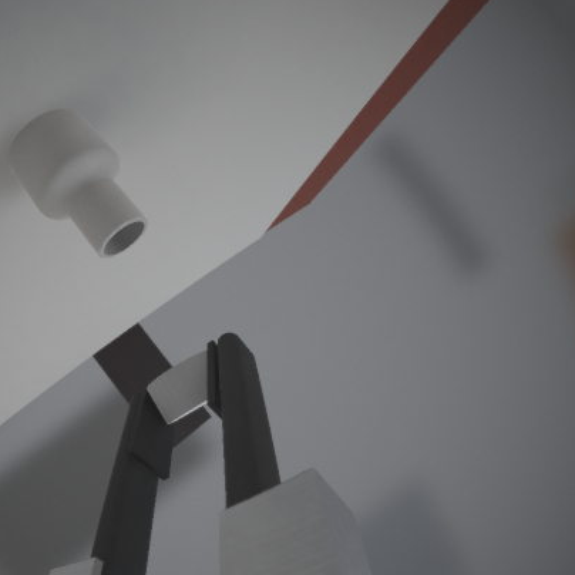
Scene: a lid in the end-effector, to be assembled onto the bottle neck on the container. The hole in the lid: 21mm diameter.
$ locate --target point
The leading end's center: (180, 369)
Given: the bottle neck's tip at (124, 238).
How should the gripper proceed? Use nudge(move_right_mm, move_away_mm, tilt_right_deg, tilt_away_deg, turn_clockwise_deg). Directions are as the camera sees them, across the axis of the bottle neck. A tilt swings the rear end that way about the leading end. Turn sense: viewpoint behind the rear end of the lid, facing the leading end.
nudge(11.5, -6.3, 7, 8, 0)
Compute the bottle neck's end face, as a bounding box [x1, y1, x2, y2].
[99, 217, 148, 259]
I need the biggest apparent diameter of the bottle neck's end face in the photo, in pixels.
61
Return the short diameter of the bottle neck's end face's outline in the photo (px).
22
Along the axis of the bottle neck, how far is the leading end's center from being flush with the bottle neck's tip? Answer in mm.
43 mm
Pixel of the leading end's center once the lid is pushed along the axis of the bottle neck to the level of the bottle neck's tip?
(100, 266)
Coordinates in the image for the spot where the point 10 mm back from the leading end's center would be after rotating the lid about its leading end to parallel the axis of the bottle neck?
(199, 394)
